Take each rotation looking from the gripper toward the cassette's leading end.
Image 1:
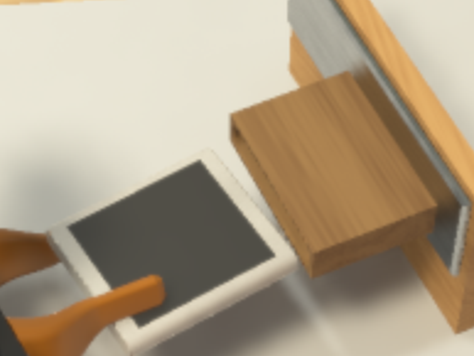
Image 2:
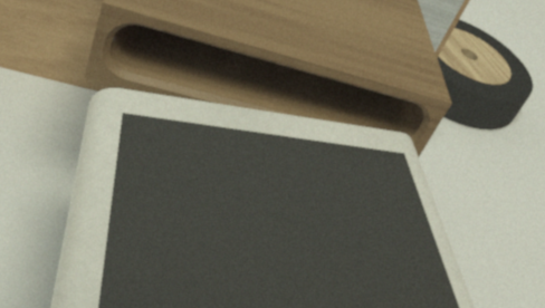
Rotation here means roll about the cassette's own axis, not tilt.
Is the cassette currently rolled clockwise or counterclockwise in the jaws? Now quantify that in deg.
Clockwise, 25 degrees
